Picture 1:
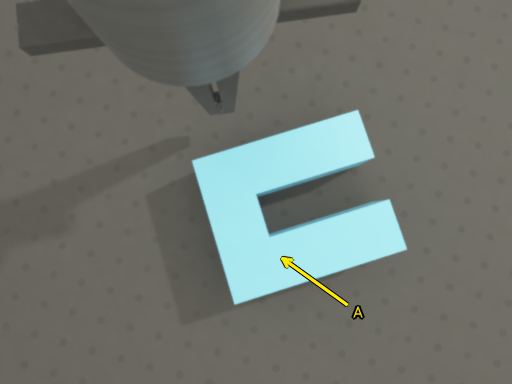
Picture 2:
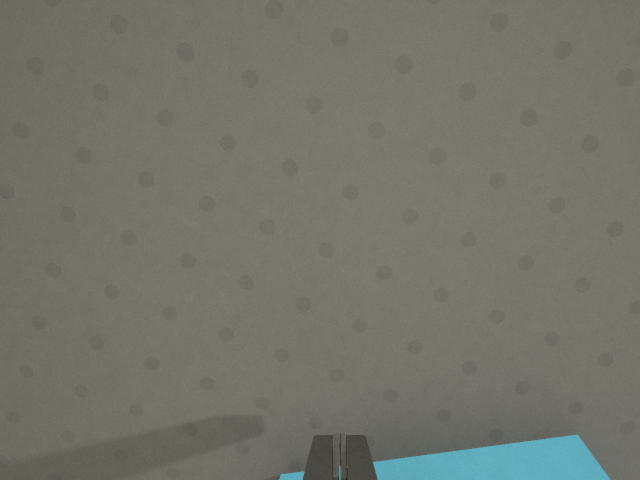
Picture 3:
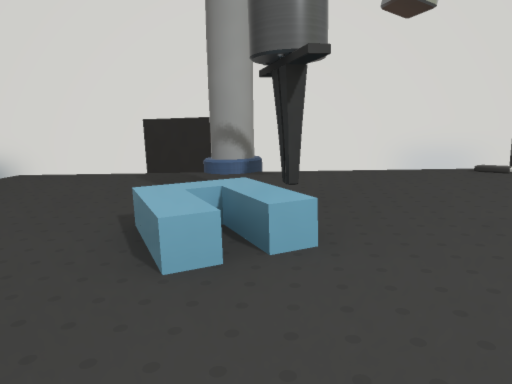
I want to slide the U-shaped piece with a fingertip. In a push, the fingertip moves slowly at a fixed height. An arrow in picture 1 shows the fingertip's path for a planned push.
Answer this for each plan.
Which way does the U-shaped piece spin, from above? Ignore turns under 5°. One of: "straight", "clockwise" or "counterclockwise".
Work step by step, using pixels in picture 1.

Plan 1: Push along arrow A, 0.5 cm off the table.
Center of mass: (288, 207)
Path: (346, 304) to (282, 258)
Looking along the push, its line passes 2.8 cm left of the center of mass.
Pushing on the left turns it clockwise.
Answer: clockwise
